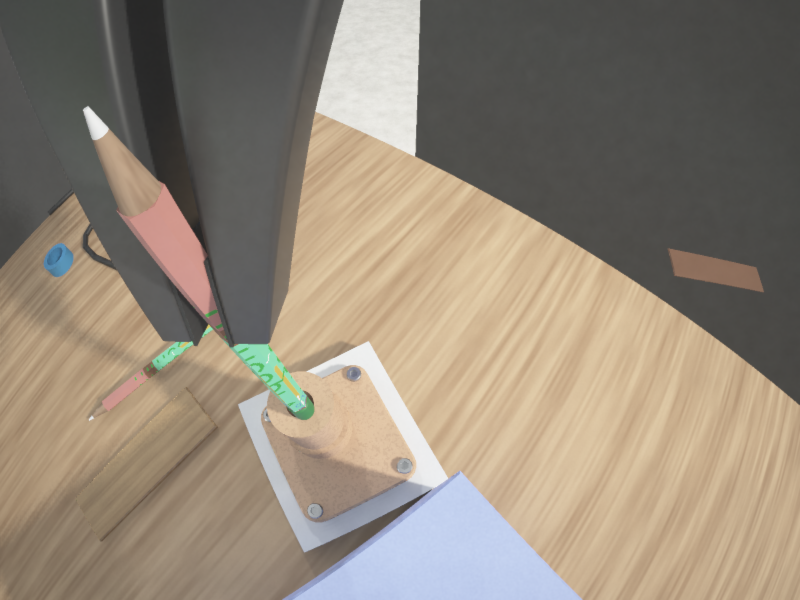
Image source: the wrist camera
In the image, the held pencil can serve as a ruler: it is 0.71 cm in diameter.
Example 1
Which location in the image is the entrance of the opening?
[299, 403]
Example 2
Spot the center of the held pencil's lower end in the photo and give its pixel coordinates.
[304, 410]
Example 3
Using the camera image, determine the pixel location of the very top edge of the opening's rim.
[300, 390]
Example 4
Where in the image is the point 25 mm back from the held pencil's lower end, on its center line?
[285, 388]
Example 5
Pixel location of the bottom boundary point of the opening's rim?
[298, 417]
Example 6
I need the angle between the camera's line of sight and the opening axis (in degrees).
20
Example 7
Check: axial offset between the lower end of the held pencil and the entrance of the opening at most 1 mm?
Yes
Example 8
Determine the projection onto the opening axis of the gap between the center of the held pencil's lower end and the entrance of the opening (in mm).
0
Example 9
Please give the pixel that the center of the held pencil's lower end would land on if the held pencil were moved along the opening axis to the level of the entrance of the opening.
[304, 410]
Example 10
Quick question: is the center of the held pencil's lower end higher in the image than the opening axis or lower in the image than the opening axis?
Lower
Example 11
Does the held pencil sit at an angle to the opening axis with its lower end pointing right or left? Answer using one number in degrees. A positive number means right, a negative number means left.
0
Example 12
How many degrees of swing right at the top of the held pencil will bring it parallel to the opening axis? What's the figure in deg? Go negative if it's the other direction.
0
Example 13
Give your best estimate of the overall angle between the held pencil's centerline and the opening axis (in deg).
0
